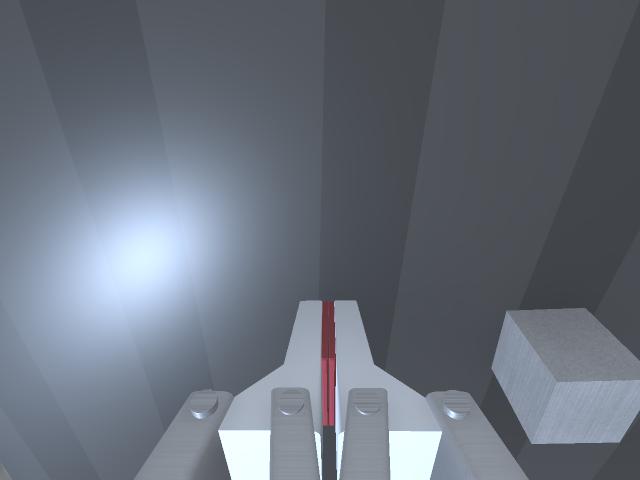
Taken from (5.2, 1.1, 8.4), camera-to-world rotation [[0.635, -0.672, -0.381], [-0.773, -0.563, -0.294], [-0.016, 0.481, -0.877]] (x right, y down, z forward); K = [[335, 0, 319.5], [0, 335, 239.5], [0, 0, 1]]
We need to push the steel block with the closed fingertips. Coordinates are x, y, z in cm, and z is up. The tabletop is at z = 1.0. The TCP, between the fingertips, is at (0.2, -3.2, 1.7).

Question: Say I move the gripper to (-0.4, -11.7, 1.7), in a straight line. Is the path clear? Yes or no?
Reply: Yes

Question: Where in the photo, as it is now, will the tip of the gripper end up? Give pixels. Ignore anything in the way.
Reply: (501, 457)

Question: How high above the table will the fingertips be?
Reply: 0.7 cm

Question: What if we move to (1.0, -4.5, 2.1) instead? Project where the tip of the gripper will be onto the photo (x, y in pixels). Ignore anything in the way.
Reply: (386, 351)

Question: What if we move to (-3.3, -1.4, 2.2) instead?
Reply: (198, 386)

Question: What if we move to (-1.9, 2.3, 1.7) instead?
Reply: (104, 272)
